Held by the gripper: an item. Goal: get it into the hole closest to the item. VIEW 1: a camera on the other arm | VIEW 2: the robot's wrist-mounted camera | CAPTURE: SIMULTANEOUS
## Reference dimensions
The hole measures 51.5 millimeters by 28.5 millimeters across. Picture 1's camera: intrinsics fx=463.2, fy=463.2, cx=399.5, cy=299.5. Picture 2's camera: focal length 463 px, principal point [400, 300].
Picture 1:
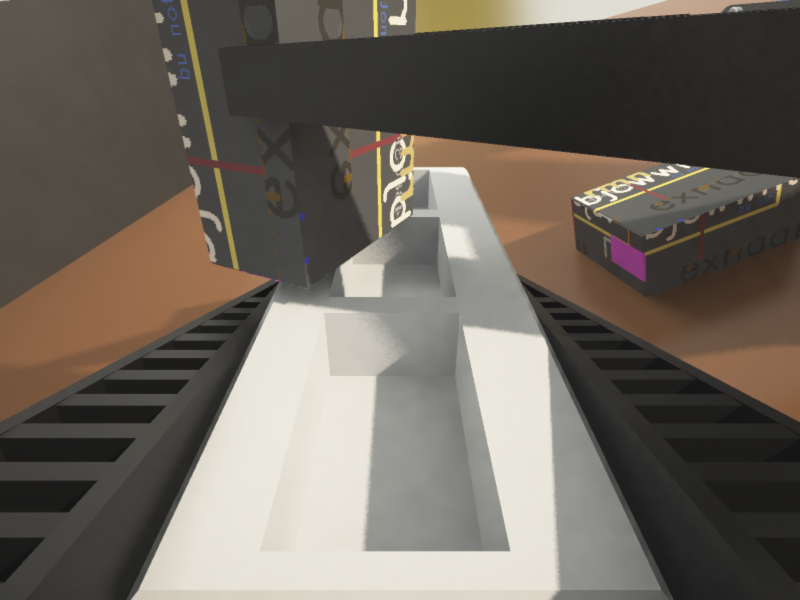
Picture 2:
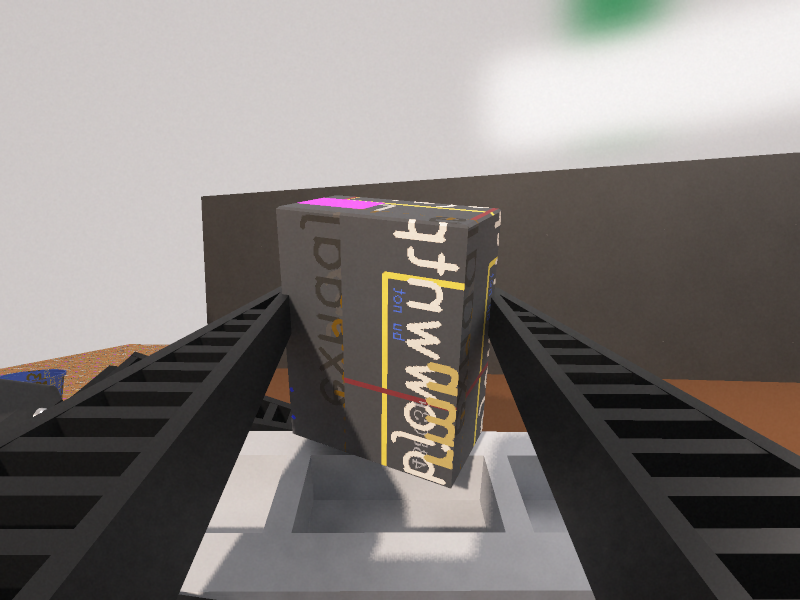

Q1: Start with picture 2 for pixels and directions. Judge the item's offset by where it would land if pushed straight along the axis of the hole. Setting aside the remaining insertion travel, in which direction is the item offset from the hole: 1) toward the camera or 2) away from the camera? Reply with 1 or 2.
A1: 2

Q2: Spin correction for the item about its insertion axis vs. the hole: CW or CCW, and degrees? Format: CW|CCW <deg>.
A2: CCW 27

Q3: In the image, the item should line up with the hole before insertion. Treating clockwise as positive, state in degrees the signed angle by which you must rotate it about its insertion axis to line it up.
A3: -27°

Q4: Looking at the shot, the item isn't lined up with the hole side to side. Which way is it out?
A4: Left

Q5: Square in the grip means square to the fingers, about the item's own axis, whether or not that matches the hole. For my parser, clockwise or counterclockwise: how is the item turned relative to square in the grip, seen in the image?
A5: clockwise

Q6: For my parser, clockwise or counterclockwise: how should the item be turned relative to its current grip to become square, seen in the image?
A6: counterclockwise

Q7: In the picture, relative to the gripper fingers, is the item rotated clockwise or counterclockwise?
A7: It's rotated clockwise.
